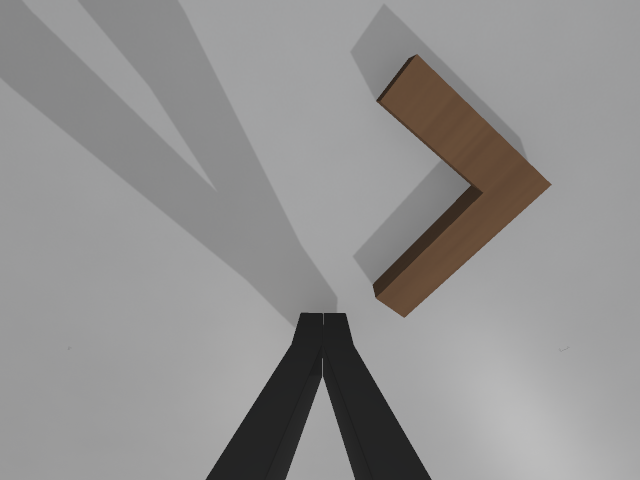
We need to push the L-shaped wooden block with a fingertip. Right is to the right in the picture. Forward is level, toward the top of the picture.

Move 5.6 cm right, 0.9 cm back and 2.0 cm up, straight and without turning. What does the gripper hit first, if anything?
Nothing
